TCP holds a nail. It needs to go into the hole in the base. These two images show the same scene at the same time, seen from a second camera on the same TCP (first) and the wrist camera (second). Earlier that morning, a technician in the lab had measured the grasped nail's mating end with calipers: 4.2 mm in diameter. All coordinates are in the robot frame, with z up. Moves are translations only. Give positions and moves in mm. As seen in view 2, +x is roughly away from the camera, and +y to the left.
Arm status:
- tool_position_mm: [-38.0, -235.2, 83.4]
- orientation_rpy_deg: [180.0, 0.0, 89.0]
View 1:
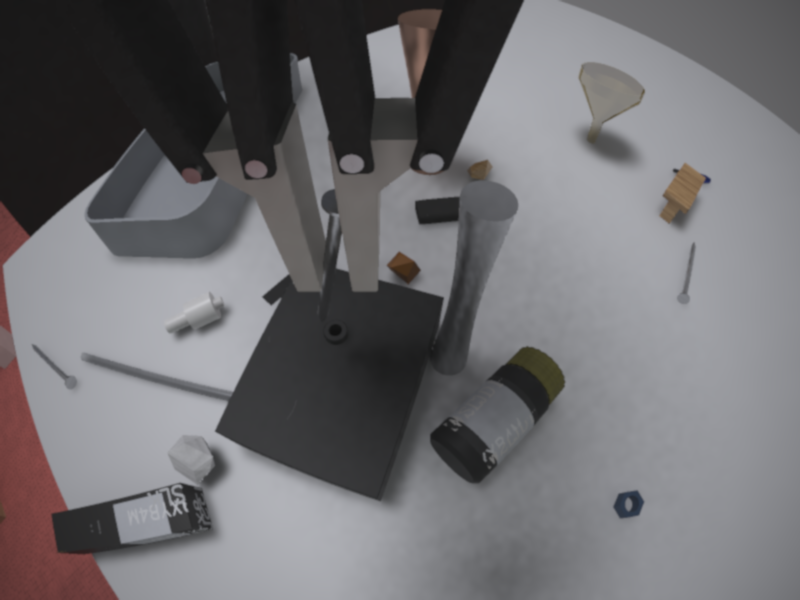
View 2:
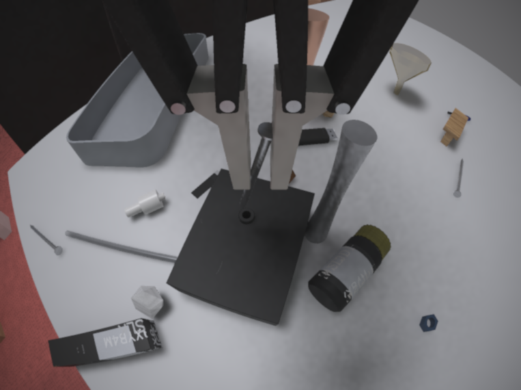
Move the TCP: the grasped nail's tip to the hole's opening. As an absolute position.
[-32.2, -237.3, 65.2]
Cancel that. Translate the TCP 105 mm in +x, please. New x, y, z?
[67.0, -235.2, 83.4]
